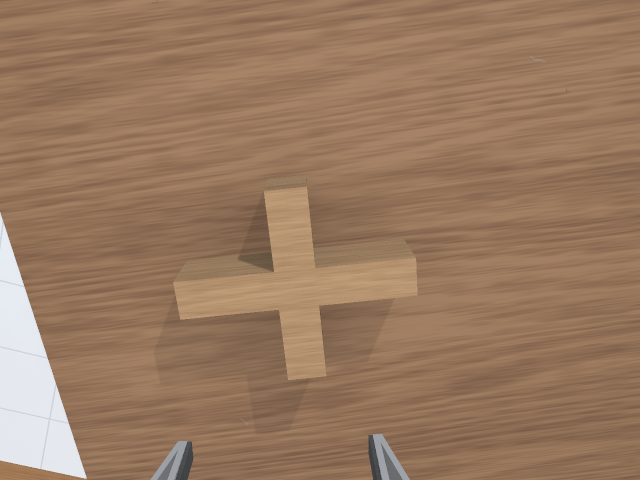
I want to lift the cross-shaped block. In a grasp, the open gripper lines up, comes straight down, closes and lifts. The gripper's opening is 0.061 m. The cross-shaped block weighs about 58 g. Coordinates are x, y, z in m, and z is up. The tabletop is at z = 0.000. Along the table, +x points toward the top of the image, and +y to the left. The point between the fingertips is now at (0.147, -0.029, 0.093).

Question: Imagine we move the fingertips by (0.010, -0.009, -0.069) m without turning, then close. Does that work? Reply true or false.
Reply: true

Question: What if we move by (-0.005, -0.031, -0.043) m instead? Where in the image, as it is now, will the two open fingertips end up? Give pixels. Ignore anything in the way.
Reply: (286, 389) and (427, 384)

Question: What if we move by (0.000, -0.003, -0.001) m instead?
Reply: (202, 447) and (377, 441)

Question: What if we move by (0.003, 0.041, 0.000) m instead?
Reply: (70, 446) and (249, 440)

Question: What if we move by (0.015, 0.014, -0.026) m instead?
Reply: (166, 370) and (324, 365)

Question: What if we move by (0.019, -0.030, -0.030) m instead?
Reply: (282, 354) and (436, 349)

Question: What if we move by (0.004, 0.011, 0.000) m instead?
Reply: (159, 441) and (337, 434)

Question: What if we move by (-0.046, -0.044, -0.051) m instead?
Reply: (316, 453) and (444, 448)

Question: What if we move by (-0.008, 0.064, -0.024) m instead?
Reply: (43, 426) and (200, 421)
